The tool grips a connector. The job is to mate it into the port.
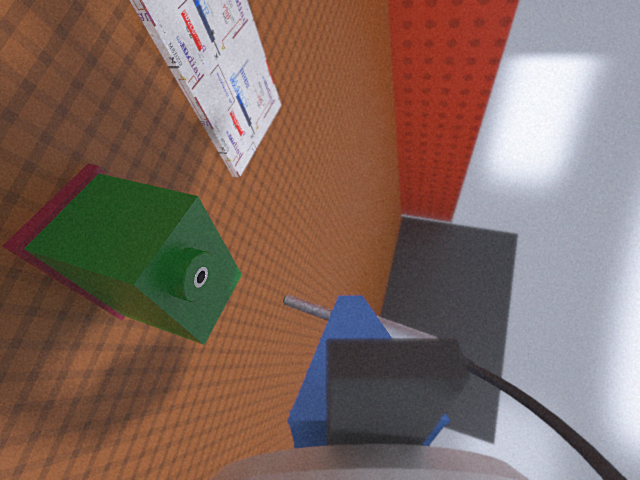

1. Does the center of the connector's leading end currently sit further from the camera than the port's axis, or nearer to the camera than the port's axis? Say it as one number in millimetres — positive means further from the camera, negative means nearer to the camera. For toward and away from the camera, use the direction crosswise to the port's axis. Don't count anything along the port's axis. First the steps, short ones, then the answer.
Tip at [284, 299], port at [201, 277]
Gap along the axis ≈ 27.3 mm
Pushed straight in, it lands at [218, 279]
Its miss has a component of 16.8 px further from the camera
Scale that way ≈ 1.46 px/mm
Offset = 16.8 / 1.46 = 11.5 mm
Answer: 11.5

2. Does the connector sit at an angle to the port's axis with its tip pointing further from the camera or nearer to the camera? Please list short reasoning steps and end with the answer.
If it were straight, the connector would be seen about 72° from end-on
It's seen about 78° from end-on
Its rear end leans 78 - 72 = 6° further from the camera, so its tip points nearer to the camera
Answer: nearer

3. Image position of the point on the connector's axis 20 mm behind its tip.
[337, 318]

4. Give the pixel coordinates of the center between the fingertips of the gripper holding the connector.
[349, 311]
